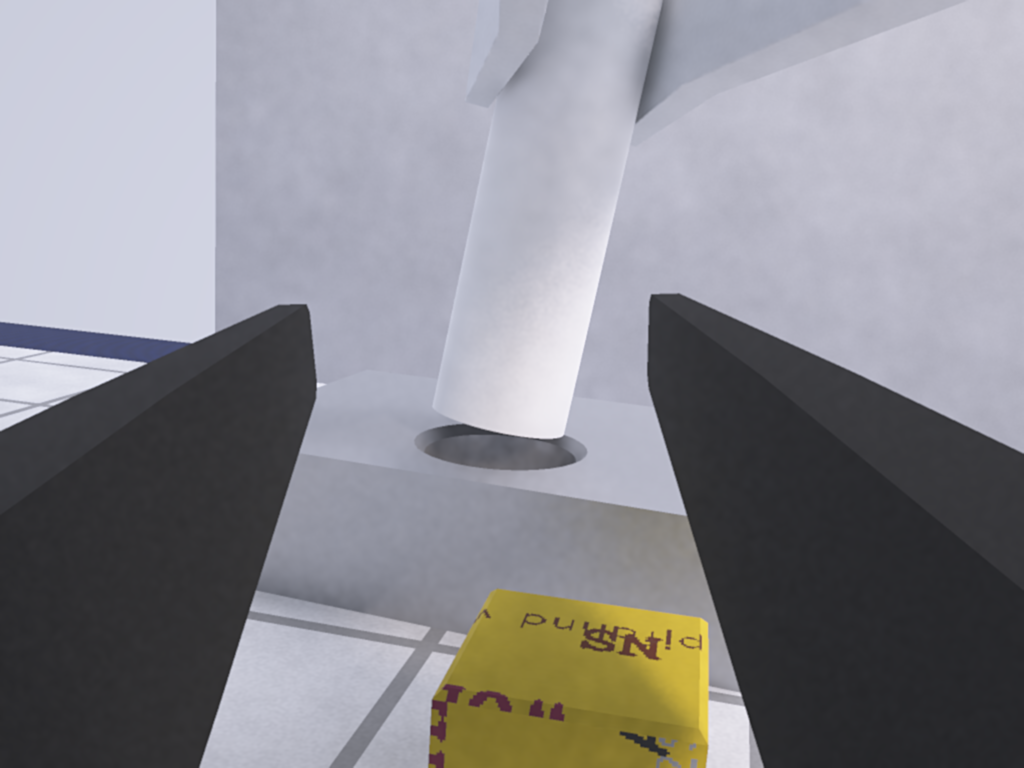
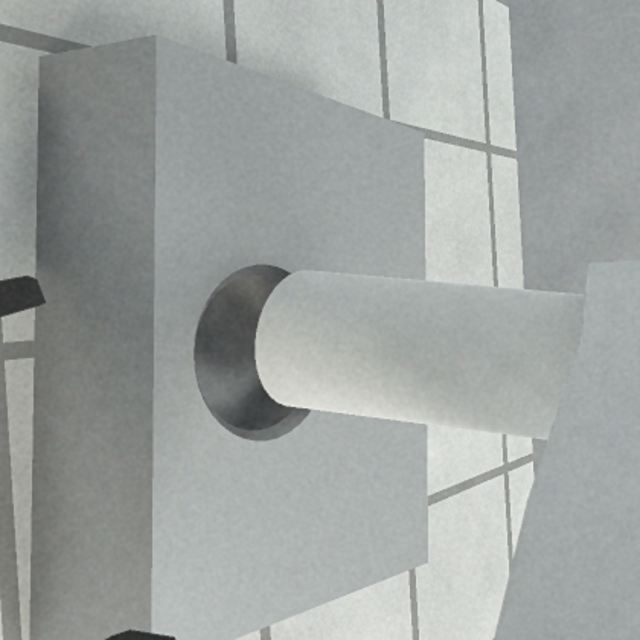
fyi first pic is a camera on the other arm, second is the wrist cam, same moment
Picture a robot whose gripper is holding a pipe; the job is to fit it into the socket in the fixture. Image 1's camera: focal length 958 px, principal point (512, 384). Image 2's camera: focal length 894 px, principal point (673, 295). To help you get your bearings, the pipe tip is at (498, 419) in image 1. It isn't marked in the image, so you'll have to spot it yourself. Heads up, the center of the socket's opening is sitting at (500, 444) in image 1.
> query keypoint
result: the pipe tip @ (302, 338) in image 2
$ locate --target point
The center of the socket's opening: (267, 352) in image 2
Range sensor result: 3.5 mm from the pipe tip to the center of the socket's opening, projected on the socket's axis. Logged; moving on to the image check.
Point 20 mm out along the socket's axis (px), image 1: (507, 340)
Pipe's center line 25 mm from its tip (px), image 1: (525, 293)
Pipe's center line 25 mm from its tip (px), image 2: (419, 350)
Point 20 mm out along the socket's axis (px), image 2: (355, 349)
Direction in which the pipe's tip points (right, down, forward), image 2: [-0.97, -0.08, 0.24]
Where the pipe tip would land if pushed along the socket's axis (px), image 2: (287, 338)
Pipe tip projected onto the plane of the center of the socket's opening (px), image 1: (497, 436)

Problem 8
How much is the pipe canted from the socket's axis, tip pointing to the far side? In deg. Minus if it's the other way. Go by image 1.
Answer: -3.5

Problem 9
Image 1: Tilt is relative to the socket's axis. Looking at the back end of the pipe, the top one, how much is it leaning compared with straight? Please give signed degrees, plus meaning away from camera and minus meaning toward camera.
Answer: +3.5°

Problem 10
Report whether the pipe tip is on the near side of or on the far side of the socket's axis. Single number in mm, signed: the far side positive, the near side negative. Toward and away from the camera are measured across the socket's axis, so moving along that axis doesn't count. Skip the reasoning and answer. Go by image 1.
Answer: 5.8

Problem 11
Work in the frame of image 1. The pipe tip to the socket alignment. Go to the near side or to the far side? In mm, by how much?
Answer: 5.8 mm to the near side

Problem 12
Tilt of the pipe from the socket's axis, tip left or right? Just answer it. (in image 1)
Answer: Left

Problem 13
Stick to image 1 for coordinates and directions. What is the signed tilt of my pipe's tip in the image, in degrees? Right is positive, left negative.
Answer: -8.5°

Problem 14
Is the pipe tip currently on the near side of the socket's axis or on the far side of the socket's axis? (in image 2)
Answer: Far side

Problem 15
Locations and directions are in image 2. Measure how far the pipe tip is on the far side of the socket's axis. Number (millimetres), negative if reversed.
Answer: 5.3

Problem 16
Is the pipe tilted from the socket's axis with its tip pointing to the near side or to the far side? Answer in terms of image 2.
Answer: Near side

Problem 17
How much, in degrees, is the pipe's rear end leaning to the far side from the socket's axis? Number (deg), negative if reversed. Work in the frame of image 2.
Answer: 5.8
